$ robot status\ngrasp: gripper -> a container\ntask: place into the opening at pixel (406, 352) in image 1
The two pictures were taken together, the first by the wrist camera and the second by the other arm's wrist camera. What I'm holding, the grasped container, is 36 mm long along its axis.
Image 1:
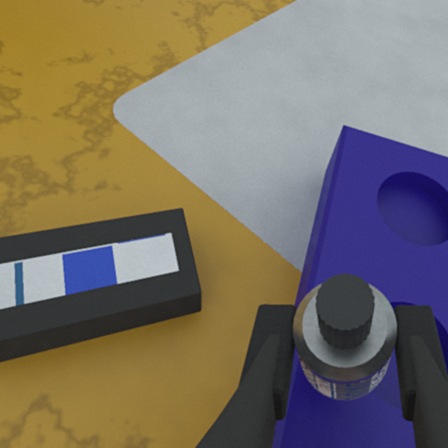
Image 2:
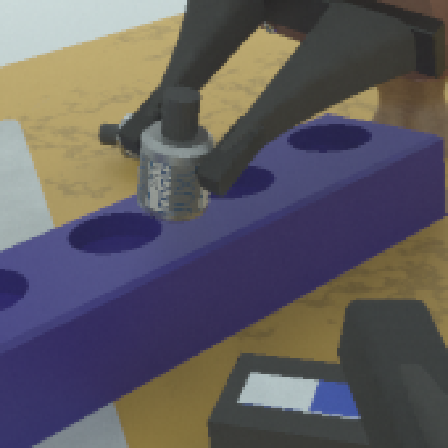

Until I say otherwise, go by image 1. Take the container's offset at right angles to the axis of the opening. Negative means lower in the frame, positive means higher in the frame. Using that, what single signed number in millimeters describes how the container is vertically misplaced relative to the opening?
-5 mm
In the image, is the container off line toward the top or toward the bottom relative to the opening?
Toward the bottom
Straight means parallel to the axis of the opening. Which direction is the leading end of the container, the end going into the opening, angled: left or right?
right
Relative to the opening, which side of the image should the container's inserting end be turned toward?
Left
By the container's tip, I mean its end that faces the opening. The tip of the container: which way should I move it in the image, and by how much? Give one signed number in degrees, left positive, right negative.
14.7°
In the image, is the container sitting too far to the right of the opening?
No
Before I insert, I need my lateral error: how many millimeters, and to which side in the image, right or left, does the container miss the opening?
20 mm, left
